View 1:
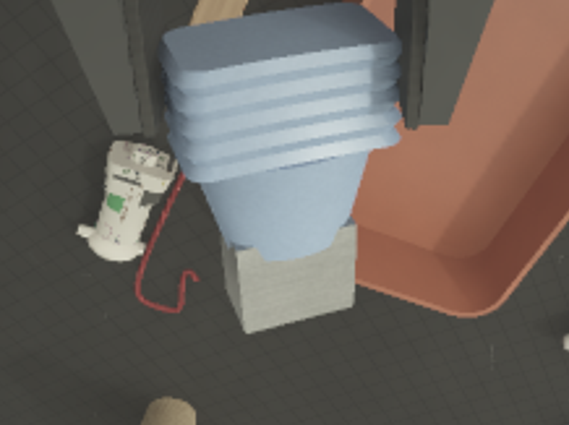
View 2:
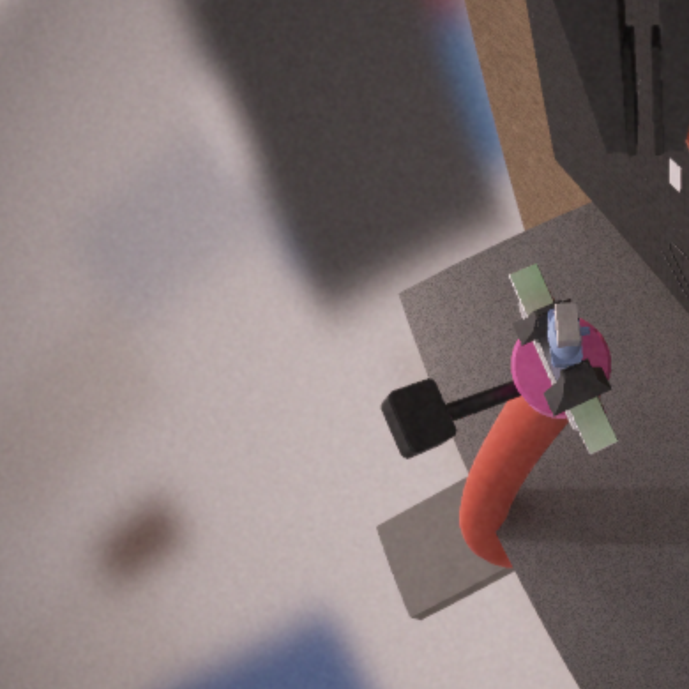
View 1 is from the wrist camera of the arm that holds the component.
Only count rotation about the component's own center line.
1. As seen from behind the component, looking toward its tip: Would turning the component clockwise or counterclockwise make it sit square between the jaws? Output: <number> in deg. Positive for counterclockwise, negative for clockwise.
-19
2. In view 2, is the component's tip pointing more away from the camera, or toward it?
Toward
